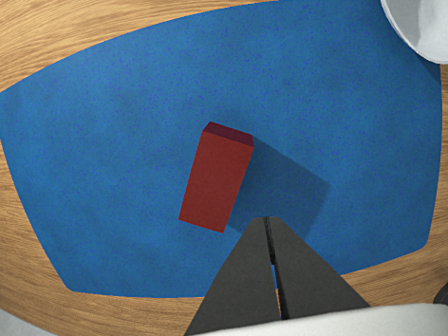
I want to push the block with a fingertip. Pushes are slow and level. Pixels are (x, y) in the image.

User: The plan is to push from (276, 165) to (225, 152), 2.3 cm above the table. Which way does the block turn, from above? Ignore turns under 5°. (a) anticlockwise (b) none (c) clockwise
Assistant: a
